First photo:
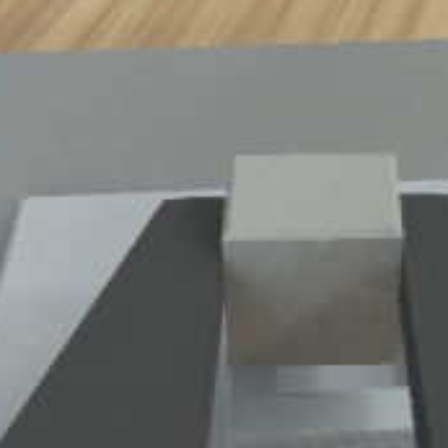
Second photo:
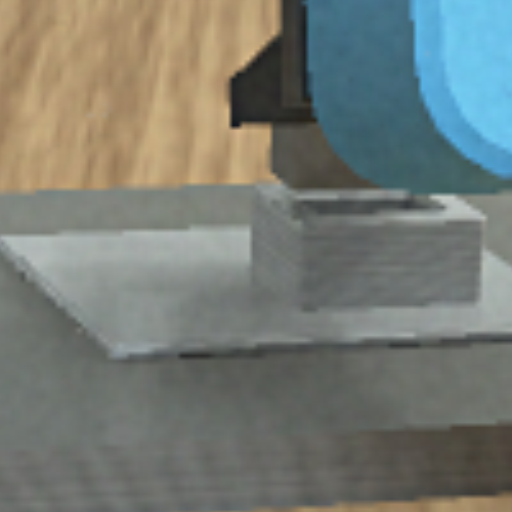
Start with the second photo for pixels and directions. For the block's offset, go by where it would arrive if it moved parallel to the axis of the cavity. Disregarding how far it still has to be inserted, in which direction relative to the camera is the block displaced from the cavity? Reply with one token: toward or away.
toward
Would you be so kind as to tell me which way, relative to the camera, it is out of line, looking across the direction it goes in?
Toward the camera
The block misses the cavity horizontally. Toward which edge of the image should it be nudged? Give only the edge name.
right
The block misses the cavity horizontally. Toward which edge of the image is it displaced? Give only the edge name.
left
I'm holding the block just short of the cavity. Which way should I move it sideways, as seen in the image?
Right.
